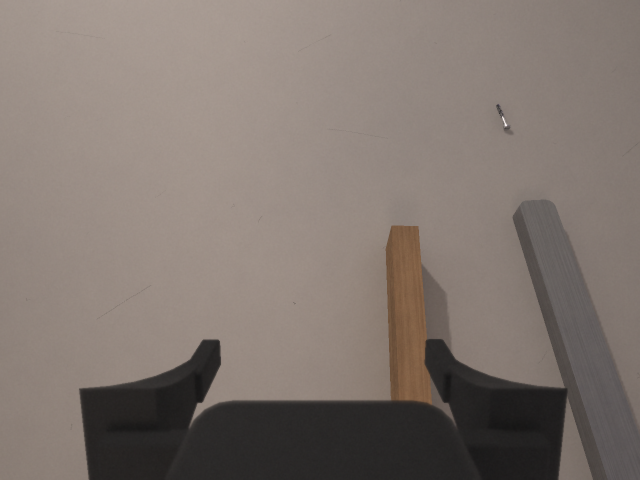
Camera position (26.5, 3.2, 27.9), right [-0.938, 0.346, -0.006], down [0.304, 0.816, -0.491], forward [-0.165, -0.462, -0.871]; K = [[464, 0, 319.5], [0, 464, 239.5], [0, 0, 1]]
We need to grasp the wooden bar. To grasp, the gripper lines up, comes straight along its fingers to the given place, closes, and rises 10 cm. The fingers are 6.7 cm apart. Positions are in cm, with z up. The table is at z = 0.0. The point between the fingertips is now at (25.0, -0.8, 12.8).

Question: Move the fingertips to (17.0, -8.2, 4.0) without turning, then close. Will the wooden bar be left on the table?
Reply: Yes
